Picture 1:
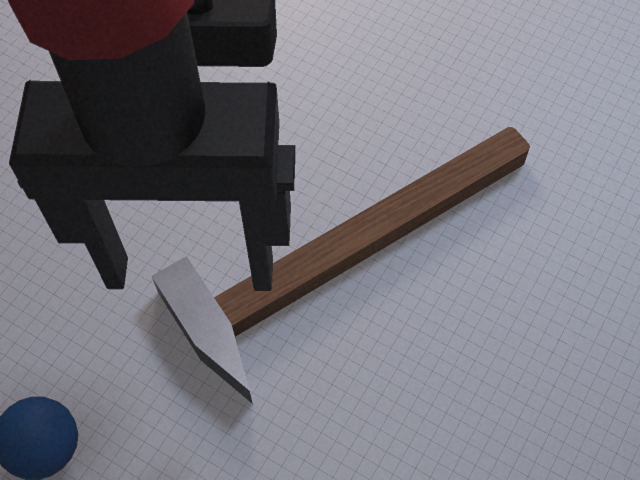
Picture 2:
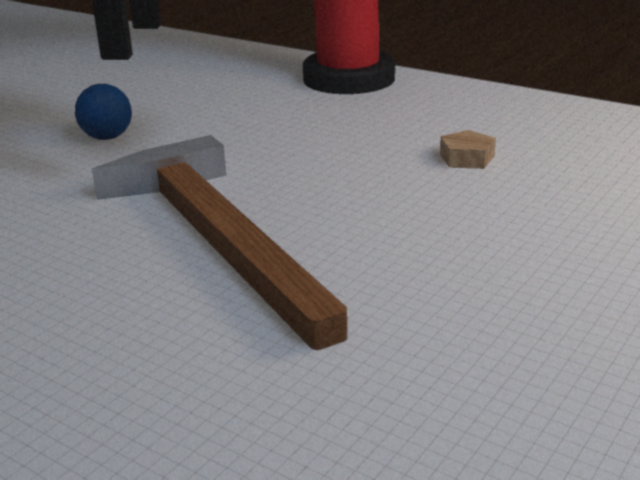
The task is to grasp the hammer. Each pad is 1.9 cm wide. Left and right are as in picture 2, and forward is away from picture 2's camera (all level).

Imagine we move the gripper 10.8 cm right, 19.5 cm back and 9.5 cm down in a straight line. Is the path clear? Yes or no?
No
